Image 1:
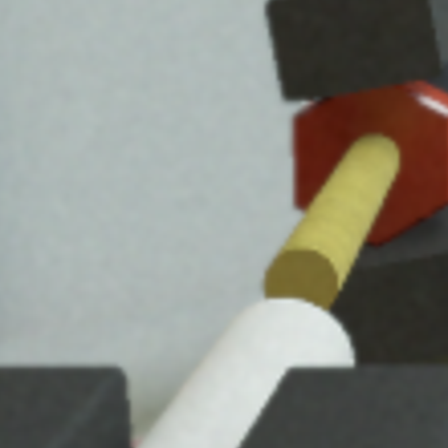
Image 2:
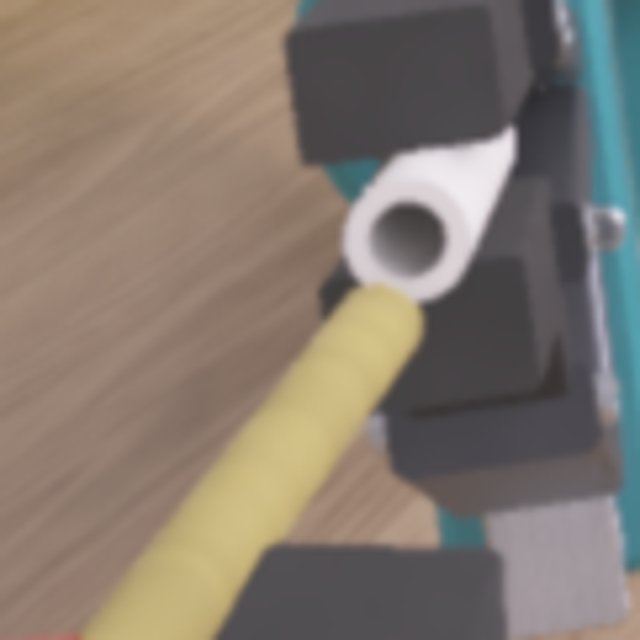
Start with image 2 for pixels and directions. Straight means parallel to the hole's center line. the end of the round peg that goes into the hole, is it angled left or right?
right
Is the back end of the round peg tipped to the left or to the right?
left
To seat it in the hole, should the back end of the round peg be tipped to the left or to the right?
right
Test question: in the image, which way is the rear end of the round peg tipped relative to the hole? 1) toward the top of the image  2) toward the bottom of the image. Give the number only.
2
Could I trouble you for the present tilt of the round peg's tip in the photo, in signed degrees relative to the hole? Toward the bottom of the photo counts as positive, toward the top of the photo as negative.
-9°
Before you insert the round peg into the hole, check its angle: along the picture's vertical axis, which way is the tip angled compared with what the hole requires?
Up
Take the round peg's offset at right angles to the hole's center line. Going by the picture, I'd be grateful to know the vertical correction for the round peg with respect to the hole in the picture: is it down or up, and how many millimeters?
Up, 2.9 mm
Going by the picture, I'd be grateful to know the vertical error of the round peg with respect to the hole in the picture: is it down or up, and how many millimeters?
Down, 2.9 mm
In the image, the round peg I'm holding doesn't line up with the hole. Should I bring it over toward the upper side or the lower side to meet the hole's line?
upper
